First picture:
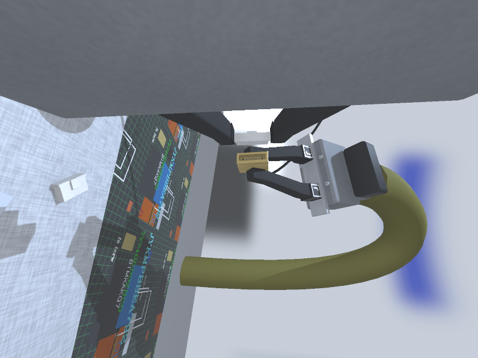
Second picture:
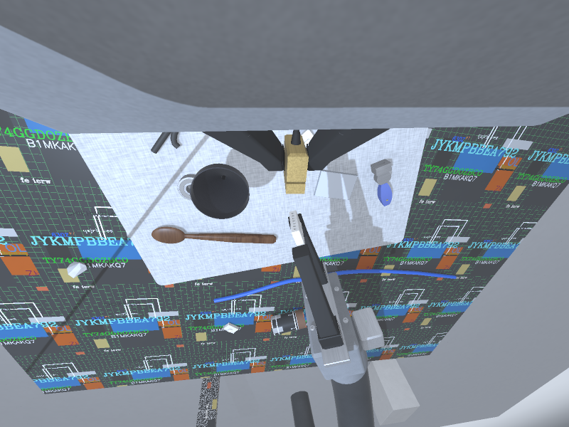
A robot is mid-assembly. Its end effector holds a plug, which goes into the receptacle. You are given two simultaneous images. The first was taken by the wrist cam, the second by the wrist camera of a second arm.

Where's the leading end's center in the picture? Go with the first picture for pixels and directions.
(252, 141)

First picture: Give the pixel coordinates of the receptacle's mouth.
(252, 157)

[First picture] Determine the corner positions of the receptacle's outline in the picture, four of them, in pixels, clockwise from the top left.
(239, 154), (265, 153), (265, 159), (239, 160)

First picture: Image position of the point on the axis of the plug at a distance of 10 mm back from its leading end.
(252, 138)

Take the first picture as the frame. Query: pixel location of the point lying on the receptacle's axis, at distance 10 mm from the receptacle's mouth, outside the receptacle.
(251, 151)

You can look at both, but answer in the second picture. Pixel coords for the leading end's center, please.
(293, 220)

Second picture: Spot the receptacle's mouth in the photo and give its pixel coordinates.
(293, 181)

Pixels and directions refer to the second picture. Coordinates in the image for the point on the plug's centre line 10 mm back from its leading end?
(297, 231)

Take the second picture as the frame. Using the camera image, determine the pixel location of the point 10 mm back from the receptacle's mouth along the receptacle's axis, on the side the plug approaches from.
(292, 194)

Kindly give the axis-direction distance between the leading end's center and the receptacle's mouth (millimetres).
30

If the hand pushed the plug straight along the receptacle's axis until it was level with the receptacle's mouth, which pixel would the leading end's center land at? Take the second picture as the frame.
(297, 183)

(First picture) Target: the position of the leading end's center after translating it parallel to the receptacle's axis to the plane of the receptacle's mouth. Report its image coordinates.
(254, 159)

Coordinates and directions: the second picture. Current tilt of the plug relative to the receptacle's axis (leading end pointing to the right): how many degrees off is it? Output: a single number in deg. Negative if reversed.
-20

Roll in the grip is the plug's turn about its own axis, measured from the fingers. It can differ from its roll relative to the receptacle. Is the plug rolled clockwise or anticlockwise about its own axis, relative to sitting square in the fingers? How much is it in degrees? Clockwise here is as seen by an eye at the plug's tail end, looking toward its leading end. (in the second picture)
0 deg

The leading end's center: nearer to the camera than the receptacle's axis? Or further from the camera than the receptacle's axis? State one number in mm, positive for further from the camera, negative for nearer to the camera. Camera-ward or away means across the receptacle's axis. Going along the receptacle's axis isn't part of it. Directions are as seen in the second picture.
-2

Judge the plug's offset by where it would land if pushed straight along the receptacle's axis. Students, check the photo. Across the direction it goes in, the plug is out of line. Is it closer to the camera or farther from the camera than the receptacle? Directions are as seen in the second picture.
Closer
